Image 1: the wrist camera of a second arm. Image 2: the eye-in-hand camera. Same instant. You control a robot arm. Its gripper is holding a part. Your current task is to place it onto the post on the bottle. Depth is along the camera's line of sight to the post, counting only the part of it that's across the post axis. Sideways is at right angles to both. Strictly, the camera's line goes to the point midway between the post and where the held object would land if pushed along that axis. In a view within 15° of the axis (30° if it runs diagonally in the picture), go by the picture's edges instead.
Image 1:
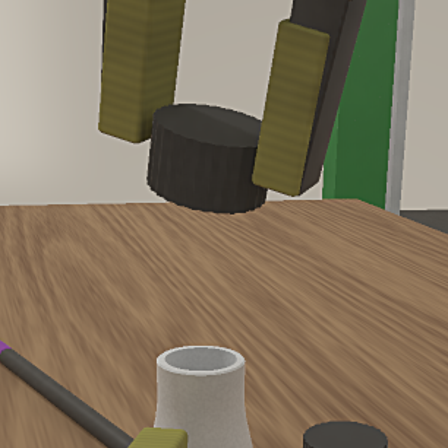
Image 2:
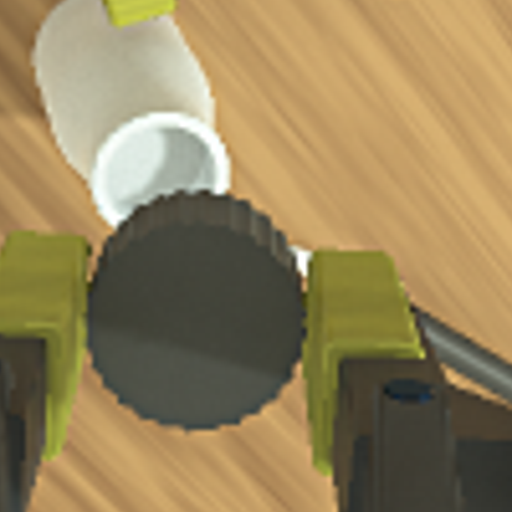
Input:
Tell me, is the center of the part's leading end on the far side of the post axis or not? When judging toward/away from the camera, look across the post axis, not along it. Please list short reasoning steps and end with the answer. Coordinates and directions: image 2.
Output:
Image 2: leading end at (197,289), post at (160,178)
Image 1: leading end at (207,188), post at (201,358)
Let g be the gap along the axis, d the offset away from image 2's camera, and s the offset to the right in image 2
s ≈ -1.4 mm
In image 2 it looks 14.7 mm out along the axis: 0.43 g + 0.9 d + 0.01 s = 14.7
In image 1 it looks 37.6 mm out along the axis: 0.94 g + 0.33 d + 0.01 s = 37.6
Solving: g = 41.2 mm, d = -3.3 mm
Final answer: No
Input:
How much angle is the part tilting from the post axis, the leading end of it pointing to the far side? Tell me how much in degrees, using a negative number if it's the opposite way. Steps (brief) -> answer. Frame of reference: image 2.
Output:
Leading end at (197,289)
10 mm back along its center line: (195,315)
If it were straight, that would be at (213,327)
The difference has a component of 15.9 px to the near side
At about 7.14 px/mm, that's 15.9 / 7.14 = 2.2 mm
Its back end leans asin(2.2 / 10) = 13° that way, so its leading end points to the far side
Final answer: 13
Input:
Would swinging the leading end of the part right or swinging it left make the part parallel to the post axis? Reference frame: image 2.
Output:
Left
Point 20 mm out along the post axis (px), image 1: (201,277)
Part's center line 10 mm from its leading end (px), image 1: (213,145)
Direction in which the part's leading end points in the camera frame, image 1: [-0.20, 0.83, 0.51]
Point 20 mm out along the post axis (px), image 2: (185,235)
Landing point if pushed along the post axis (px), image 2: (144,164)
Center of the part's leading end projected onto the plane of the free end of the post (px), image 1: (206,363)
